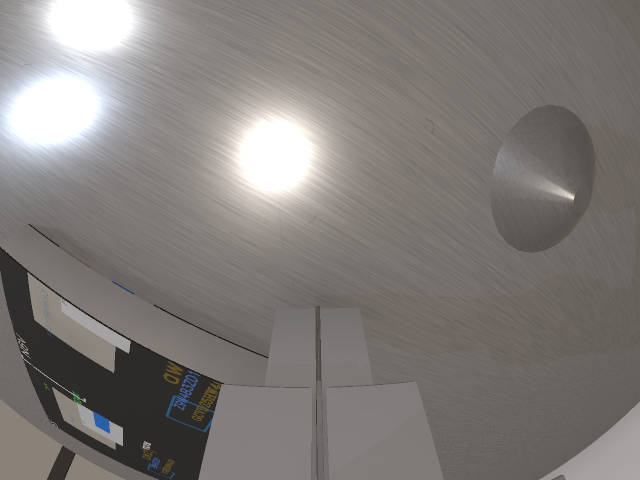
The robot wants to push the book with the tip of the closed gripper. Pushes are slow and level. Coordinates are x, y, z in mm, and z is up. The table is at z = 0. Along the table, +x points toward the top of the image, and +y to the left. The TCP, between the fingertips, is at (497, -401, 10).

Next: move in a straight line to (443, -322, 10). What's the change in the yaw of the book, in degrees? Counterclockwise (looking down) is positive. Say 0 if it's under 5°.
0

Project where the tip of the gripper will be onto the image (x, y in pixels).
(172, 392)

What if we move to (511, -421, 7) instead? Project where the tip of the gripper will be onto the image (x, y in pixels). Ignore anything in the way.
(375, 290)
